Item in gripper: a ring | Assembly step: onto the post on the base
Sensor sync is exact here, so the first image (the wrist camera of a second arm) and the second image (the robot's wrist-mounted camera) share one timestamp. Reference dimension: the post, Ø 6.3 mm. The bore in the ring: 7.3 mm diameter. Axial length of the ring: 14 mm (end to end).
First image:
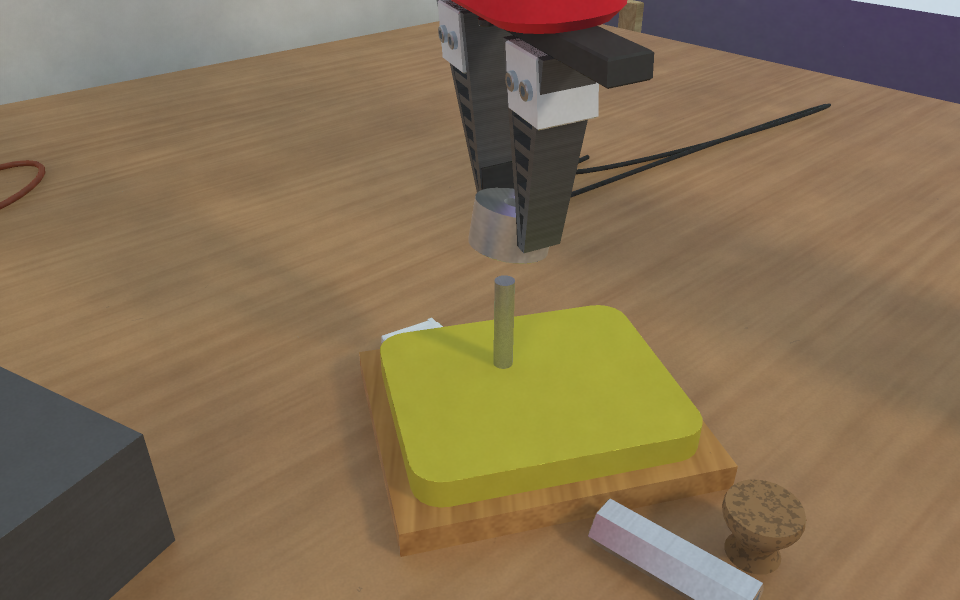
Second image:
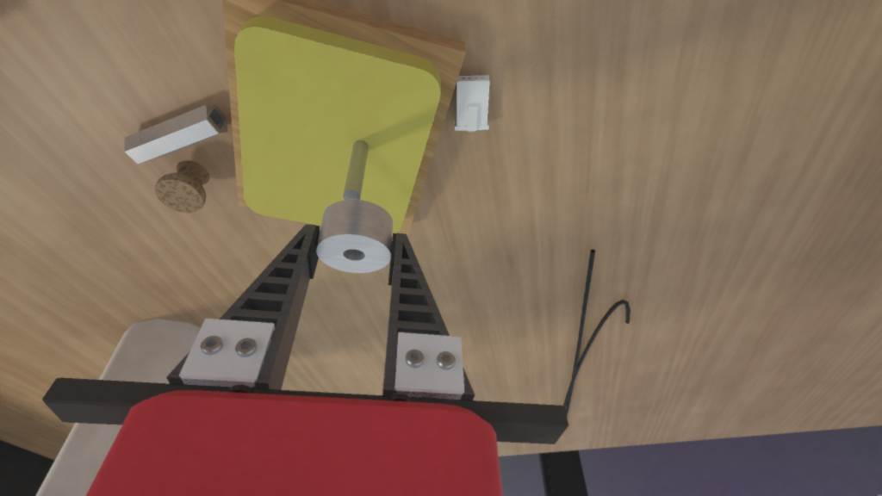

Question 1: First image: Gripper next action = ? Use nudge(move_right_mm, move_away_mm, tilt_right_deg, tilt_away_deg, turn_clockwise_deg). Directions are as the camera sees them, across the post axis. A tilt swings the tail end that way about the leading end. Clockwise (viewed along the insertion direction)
nudge(-0.7, -4.1, -9, -5, 0)
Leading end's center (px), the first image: [507, 246]
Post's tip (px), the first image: [504, 280]
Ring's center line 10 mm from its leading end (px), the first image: [513, 215]
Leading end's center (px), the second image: [358, 220]
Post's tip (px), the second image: [351, 196]
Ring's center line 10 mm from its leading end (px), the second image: [355, 244]
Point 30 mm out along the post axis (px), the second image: [340, 259]
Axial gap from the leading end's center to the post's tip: 9.7 mm
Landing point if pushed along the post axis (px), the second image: [361, 202]
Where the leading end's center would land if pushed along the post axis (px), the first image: [507, 273]
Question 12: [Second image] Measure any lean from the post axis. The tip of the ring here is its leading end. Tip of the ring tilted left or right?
Left
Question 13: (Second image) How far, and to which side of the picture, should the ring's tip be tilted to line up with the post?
2° to the right
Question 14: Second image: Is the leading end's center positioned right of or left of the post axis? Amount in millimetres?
3.7 mm right
